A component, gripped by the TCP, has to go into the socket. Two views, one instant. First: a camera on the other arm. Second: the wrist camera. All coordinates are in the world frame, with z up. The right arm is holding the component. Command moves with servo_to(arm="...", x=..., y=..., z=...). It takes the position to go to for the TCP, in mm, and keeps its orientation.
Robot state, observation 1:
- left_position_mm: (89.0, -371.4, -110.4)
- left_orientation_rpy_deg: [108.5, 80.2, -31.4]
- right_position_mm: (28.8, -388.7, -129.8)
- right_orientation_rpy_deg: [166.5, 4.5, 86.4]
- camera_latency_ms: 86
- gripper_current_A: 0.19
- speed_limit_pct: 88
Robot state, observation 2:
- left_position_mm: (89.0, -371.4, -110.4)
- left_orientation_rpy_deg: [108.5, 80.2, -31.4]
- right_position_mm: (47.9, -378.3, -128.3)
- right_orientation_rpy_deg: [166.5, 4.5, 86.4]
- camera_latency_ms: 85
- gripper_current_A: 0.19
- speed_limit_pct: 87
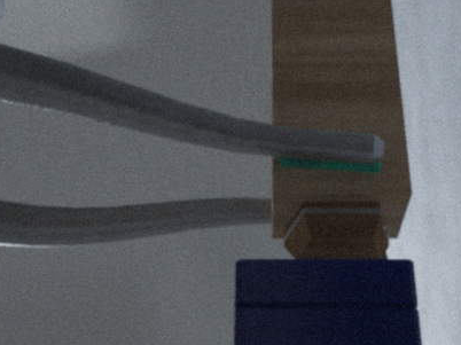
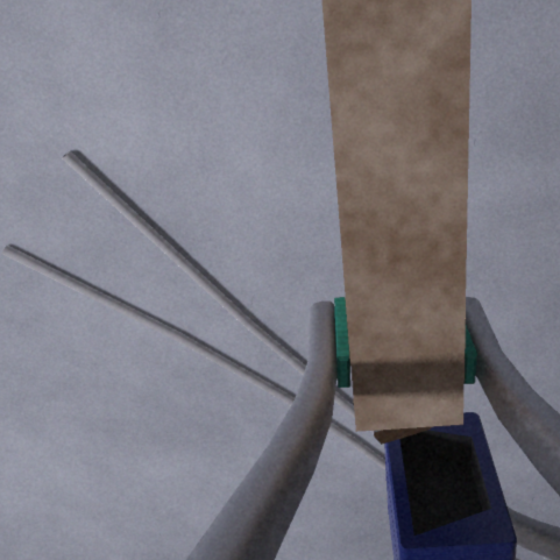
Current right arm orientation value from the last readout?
[166.5, 4.5, 86.4]

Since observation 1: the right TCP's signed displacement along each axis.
(19.1, 10.4, 1.5)
